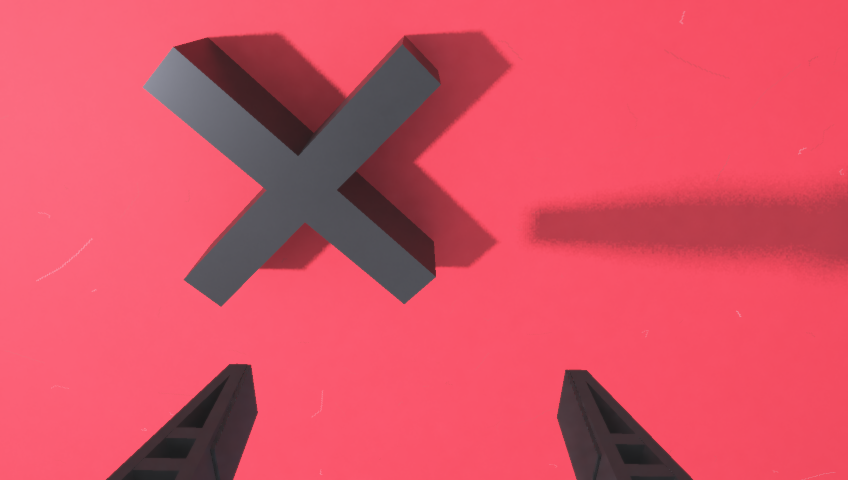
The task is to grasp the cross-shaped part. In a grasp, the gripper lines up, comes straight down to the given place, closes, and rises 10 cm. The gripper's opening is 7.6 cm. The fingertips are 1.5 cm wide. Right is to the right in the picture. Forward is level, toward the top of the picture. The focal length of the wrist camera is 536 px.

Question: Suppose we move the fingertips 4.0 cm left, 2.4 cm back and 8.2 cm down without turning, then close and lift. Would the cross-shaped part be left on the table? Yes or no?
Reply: Yes
